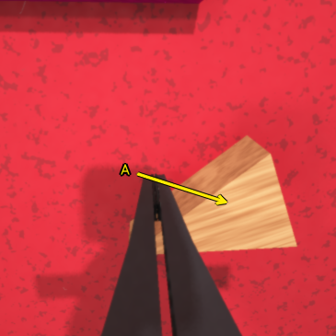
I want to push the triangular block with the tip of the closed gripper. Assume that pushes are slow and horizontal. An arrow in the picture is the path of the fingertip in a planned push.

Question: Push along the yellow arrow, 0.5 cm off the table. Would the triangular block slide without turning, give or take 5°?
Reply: No.
